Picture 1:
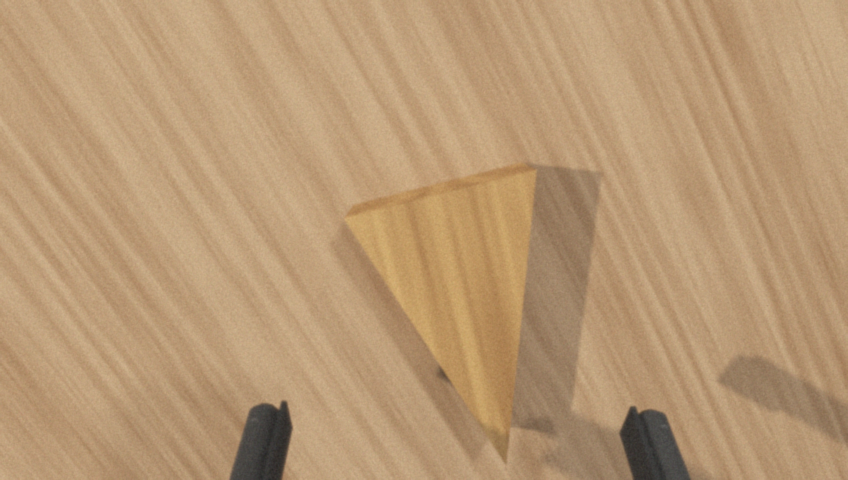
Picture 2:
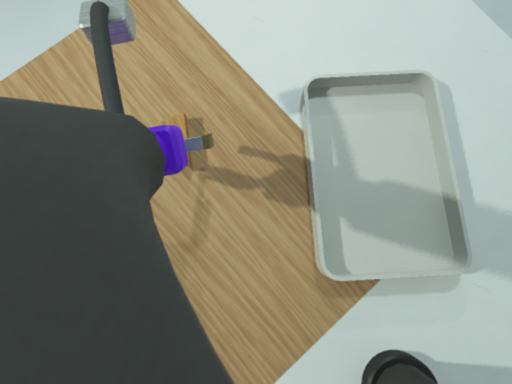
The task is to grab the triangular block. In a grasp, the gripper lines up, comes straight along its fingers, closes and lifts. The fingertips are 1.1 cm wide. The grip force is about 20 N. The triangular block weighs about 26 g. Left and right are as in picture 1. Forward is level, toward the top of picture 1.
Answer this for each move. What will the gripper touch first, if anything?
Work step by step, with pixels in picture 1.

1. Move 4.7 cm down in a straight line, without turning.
Path of the gripper's tip: (457, 416) to (448, 337)
Height above the table: 4.2 cm to -0.5 cm
After 3.9 cm, a finger hits the table at (576, 360).
Answer: The table
